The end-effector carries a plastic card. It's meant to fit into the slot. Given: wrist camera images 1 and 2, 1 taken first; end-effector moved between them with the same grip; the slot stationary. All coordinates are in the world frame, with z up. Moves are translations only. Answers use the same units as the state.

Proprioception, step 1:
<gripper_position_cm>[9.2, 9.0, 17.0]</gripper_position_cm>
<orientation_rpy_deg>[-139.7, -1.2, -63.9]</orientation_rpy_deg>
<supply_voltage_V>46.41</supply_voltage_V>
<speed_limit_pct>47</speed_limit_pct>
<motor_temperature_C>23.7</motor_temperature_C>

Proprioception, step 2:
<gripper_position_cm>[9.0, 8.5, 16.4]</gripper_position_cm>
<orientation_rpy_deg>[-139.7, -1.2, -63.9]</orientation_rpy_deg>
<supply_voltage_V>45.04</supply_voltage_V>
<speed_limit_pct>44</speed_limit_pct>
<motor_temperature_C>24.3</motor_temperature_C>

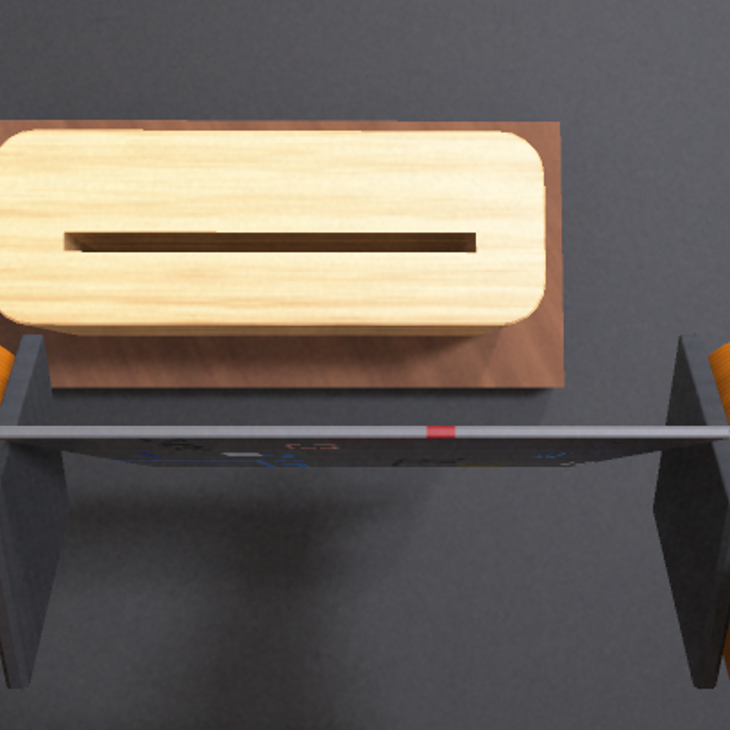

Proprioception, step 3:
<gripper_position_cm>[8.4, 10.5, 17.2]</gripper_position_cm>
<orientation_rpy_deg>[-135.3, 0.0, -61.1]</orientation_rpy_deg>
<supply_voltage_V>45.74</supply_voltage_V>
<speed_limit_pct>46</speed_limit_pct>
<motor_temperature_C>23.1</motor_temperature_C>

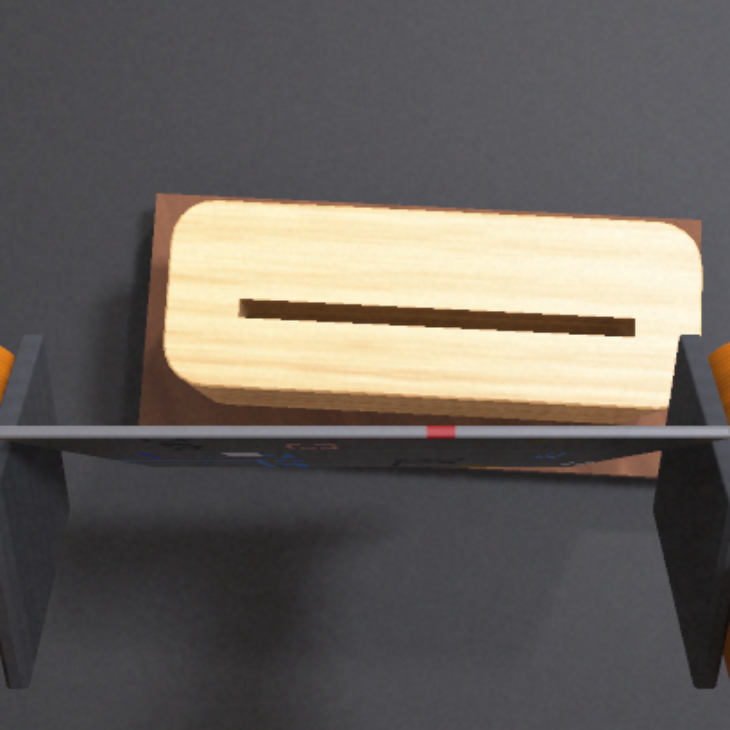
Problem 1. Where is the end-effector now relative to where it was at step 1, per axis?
[-0.8, 1.5, 0.2]
